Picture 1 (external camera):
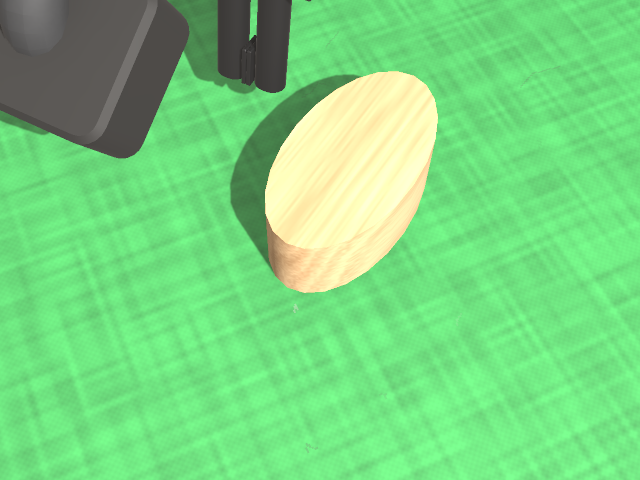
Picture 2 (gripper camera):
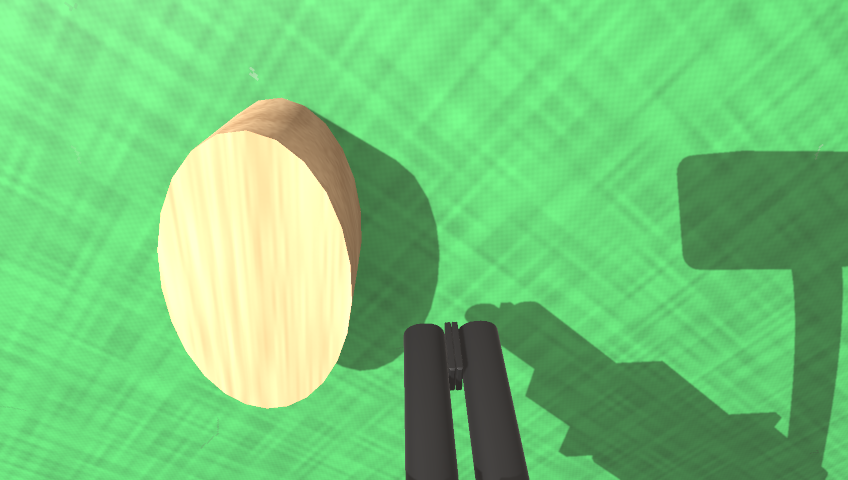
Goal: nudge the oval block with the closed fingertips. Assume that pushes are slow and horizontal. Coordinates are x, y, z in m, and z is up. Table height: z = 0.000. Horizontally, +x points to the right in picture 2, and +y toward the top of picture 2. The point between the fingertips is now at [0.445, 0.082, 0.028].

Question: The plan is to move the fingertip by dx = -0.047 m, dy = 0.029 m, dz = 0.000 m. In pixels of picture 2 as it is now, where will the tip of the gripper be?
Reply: [282, 254]

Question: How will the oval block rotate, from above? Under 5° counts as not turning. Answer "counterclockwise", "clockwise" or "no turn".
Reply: counterclockwise

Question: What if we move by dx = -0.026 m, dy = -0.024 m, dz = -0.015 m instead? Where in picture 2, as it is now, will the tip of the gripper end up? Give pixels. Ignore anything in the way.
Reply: [372, 357]
